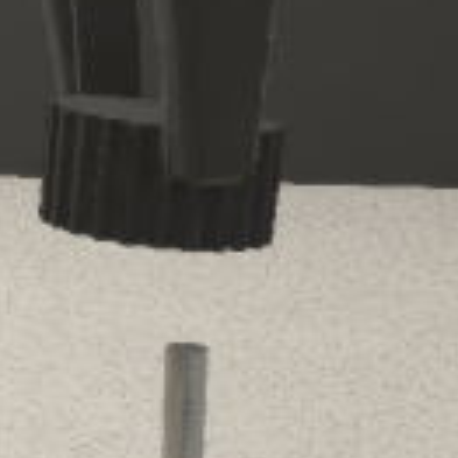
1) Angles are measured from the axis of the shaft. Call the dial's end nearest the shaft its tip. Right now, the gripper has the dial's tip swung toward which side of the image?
Left
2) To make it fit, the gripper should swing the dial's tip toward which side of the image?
Right
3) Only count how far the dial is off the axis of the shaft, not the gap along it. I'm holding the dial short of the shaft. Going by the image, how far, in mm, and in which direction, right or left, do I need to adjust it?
4.5 mm, right
